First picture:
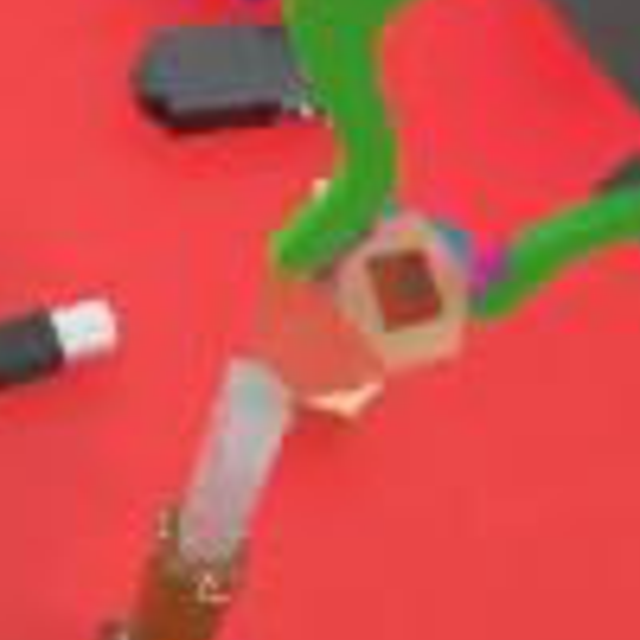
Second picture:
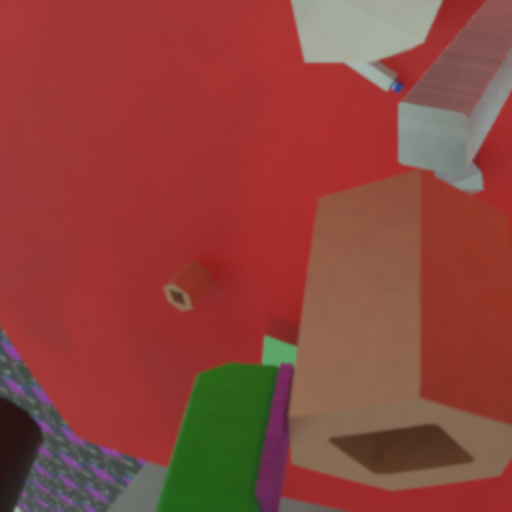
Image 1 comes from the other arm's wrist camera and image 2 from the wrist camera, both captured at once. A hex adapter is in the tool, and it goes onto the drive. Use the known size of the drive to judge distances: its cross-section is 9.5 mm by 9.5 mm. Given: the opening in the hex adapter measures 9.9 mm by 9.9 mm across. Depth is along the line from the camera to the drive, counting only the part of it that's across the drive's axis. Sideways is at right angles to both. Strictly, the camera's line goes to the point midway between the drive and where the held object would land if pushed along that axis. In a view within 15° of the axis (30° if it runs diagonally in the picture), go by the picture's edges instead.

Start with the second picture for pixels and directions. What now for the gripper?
Swing the hex adapter's rear end 23° left and 3° towards the camera, pivoting on its leading end. Turn it 22° clockwise, as seen from its rear end. Shift the hex adapter 4.0 mm left and 2.0 mm away from the camera. Then slide it straight on.
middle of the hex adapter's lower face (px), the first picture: (313, 329)
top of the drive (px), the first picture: (259, 391)
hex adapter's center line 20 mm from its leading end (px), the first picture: (388, 296)
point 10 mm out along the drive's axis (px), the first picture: (269, 361)
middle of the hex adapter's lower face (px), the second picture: (407, 238)
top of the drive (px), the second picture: (431, 139)
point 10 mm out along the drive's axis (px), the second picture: (404, 179)
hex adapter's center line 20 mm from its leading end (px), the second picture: (404, 409)
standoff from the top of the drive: 20.6 mm
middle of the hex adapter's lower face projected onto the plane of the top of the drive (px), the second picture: (464, 145)
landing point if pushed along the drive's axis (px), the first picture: (288, 392)
